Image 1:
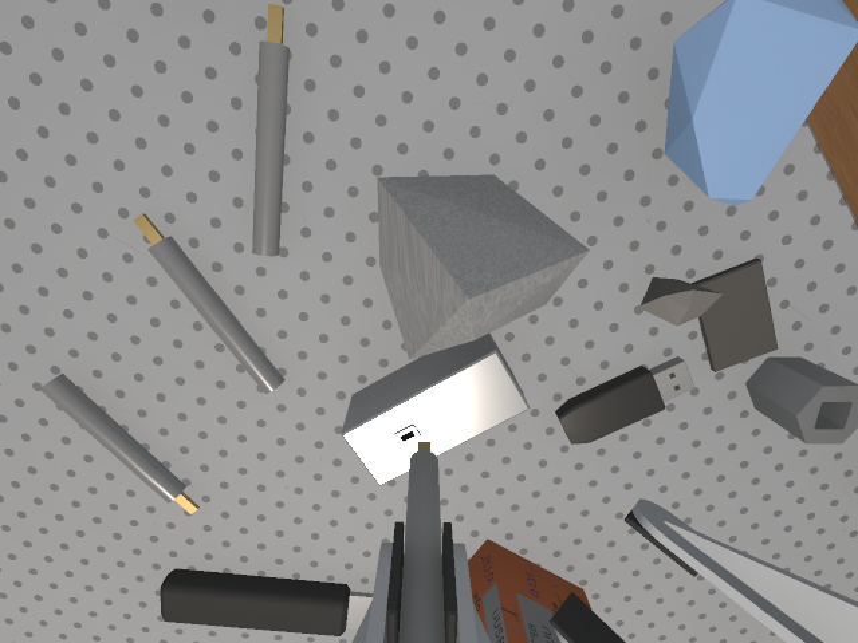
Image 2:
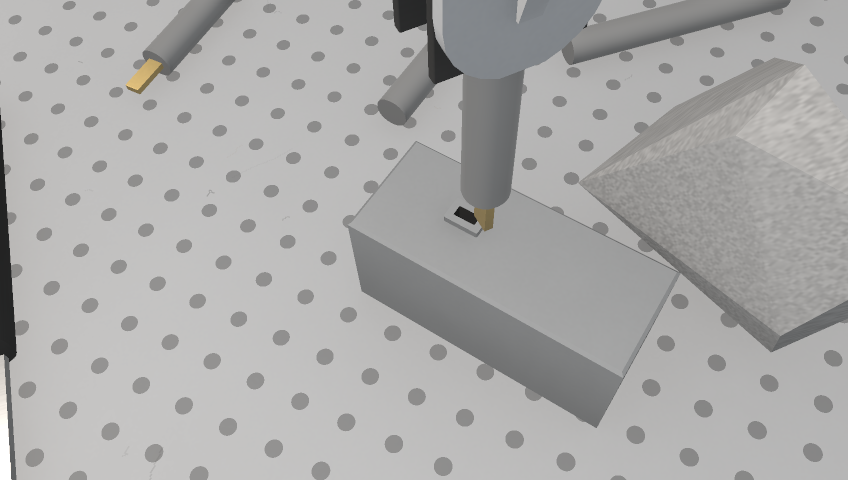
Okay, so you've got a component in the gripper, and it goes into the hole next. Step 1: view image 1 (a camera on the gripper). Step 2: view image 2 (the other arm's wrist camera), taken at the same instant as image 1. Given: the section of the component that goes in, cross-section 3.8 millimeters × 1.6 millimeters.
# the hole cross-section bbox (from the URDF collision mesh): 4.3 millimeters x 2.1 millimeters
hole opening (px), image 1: (407, 436)
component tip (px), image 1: (424, 443)
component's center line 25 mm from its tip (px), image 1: (423, 500)
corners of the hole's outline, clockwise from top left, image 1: (399, 436), (411, 430), (415, 435), (403, 442)
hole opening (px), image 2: (466, 215)
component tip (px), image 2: (483, 221)
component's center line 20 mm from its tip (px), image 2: (488, 146)
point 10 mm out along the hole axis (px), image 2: (468, 182)
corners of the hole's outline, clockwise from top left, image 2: (459, 205), (480, 216), (474, 225), (453, 214)
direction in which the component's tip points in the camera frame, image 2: [0.03, 0.53, 0.85]
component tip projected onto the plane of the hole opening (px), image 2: (482, 236)
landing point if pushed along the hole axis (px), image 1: (424, 435)
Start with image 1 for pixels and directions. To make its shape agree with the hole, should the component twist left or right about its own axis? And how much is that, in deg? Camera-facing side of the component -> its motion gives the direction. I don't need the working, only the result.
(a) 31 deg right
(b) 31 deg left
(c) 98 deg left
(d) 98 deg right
b
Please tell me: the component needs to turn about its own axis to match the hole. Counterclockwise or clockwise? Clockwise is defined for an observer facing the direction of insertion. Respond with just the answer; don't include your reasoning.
counterclockwise
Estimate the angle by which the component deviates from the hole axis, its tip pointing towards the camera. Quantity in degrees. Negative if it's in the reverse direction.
-1
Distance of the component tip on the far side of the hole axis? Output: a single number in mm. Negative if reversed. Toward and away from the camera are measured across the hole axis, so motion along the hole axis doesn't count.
0
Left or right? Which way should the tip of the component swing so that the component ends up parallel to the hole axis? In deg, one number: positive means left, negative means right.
1
